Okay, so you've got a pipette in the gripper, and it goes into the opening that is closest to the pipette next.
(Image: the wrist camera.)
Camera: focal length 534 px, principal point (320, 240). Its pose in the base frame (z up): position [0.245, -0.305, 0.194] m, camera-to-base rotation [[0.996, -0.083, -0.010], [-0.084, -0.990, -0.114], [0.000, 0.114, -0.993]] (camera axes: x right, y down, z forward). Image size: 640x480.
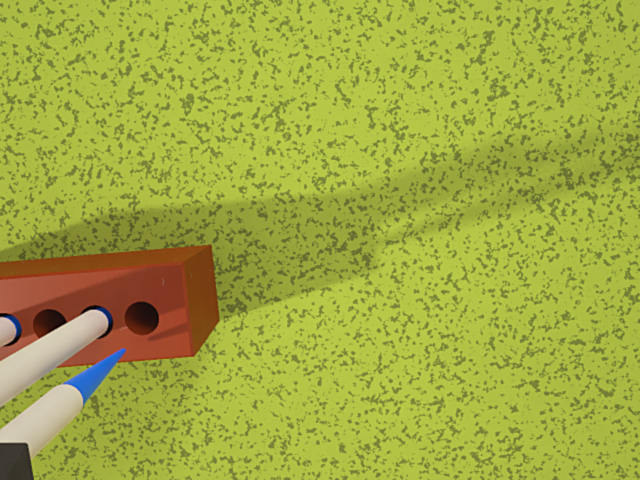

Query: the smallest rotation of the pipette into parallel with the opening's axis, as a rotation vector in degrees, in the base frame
[0, 0, 0]
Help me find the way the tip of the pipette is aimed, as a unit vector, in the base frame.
[0.00, 0.00, -1.00]
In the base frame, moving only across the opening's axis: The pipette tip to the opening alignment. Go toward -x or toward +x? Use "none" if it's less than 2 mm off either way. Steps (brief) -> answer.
Move to the right ≈ 4.1 mm, along [1.00, -0.08, 0.00]
Move toward the bottom of the picture ≈ -8.3 mm, along [-0.08, -1.00, 0.00]
x: 4.1 × 1.0 + -8.3 × -0.08 = 4.8 mm
=> +x
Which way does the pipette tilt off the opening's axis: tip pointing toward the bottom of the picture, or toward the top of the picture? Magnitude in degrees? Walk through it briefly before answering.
Tip at (123, 350)
50 mm back along its center line: (28, 433)
If it were straight, that would be at (28, 433)
The difference has a component of 0.0 px toward the bottom of the picture
At about 4.94 px/mm, that's 0.0 / 4.94 = 0.0 mm
Its tail end leans asin(0.0 / 50) = 0° that way
=> 0°
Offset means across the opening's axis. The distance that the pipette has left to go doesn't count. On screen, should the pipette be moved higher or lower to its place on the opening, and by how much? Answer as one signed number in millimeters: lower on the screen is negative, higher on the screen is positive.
+8.3 mm
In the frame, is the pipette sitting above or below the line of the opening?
Below
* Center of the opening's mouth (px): (141, 318)
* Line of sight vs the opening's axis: 23°
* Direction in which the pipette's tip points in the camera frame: [0.00, -0.11, 0.99]
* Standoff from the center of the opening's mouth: 4.4 mm
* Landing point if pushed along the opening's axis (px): (128, 345)
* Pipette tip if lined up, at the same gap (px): (136, 322)
